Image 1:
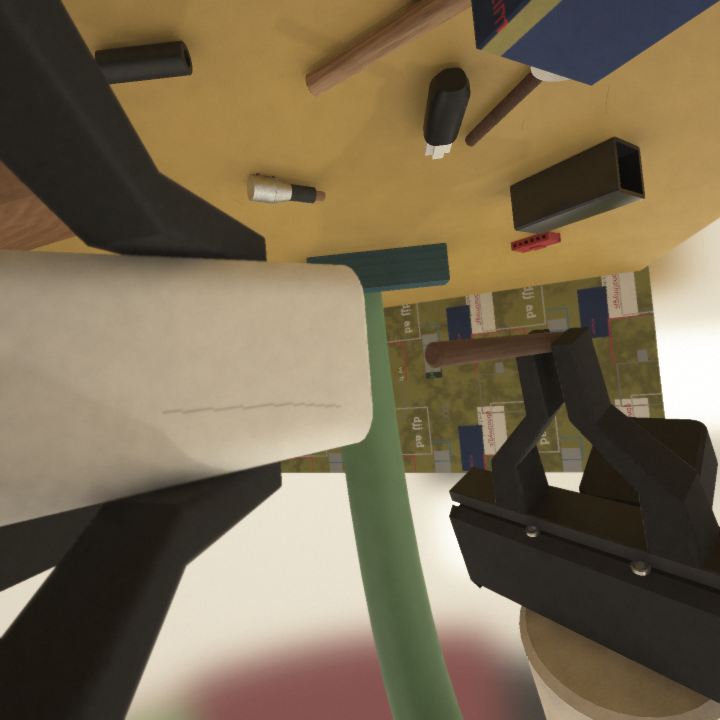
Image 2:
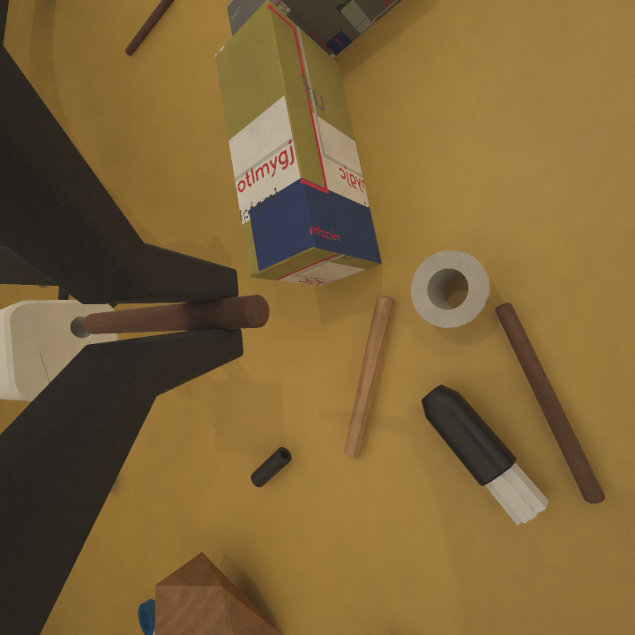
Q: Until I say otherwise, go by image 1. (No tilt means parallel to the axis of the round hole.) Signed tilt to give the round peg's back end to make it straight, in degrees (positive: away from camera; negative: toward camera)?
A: -4°
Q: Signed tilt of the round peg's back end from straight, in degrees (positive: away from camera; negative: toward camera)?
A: +4°
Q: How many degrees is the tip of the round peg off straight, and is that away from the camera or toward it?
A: 4°, toward the camera
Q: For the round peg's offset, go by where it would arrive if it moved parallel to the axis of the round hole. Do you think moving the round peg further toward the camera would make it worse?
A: No
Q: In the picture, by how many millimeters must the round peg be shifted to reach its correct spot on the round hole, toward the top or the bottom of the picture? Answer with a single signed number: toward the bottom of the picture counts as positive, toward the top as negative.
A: -6.4 mm
